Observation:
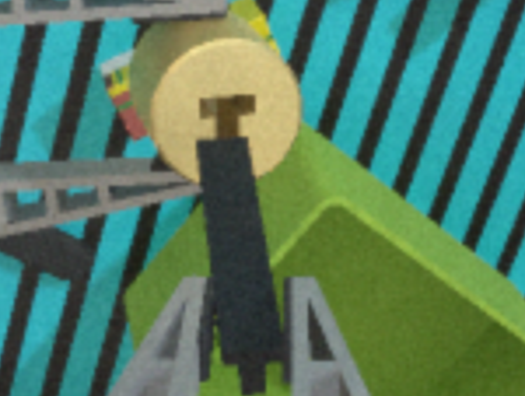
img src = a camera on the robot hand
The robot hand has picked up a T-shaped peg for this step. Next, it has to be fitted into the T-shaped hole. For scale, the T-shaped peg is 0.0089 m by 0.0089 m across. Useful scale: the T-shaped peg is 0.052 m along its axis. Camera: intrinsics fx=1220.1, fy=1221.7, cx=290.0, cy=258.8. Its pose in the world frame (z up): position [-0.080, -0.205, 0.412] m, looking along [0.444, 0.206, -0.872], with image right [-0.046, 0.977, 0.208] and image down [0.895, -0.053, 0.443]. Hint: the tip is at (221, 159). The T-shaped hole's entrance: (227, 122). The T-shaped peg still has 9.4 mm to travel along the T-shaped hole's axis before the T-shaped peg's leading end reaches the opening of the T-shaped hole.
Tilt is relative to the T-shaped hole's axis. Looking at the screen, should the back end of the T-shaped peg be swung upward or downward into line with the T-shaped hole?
upward
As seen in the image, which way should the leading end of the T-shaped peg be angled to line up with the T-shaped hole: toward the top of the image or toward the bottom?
bottom
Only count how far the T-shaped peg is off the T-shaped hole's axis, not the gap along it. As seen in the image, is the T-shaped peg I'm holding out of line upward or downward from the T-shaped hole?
downward
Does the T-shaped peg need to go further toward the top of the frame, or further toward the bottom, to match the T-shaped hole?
Further toward the top
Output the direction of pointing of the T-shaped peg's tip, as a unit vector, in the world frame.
[-0.24, 0.06, -0.97]
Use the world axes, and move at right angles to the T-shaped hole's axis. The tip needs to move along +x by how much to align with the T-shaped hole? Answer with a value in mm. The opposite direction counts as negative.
-3
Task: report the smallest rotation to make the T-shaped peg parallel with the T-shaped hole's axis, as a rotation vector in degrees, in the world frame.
[-8, -14, 1]
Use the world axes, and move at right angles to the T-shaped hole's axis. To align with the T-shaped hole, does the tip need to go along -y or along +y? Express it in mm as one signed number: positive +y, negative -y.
3
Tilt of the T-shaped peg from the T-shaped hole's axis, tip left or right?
Right
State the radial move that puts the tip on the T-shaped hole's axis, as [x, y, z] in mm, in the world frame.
[-3.2, 3.3, -0.3]
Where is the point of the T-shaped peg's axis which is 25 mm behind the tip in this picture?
(235, 251)
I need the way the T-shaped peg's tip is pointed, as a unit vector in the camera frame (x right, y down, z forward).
[-0.13, -0.64, 0.75]
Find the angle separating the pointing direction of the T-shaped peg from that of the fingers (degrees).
18
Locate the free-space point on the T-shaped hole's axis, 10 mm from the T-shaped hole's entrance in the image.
(241, 141)
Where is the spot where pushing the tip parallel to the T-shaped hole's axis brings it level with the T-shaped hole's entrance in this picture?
(209, 140)
